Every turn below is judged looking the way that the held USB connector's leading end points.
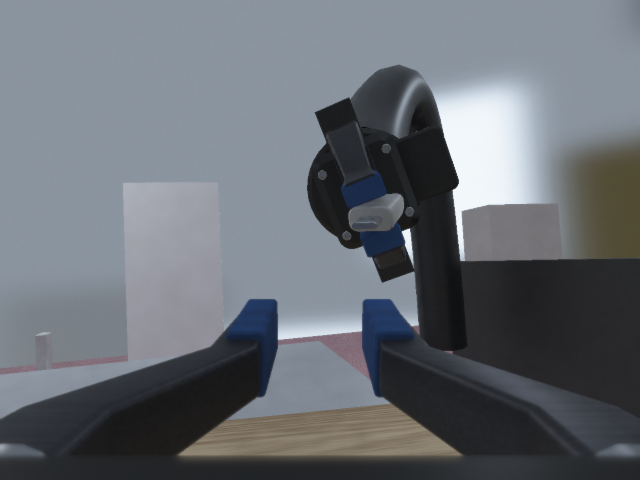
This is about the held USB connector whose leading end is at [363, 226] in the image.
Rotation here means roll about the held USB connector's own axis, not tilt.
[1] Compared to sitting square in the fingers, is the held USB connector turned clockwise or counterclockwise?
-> Counterclockwise
